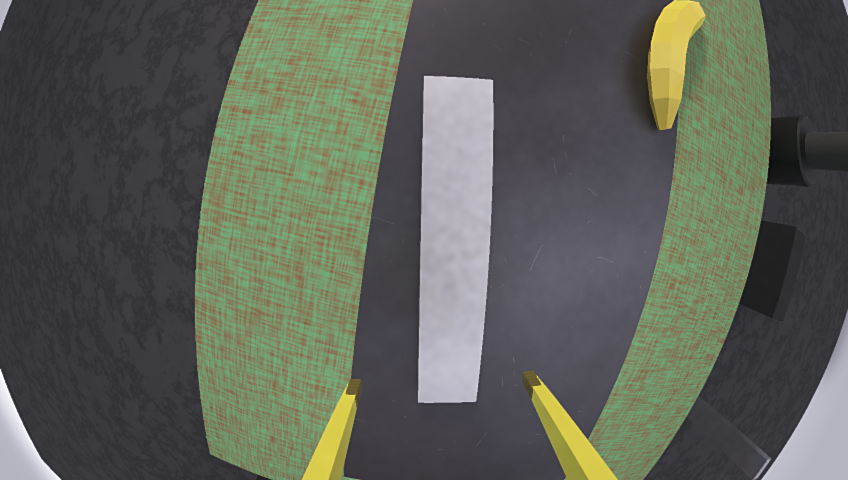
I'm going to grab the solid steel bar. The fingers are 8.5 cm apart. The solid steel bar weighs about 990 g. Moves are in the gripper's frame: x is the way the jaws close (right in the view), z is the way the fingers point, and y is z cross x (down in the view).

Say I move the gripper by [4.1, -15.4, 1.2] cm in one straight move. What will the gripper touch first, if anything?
Nothing

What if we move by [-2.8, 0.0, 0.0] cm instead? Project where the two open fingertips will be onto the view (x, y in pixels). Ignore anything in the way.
[311, 381] and [470, 381]

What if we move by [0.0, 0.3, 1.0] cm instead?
[365, 378] and [516, 371]

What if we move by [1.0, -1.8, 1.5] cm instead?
[380, 341] and [533, 333]
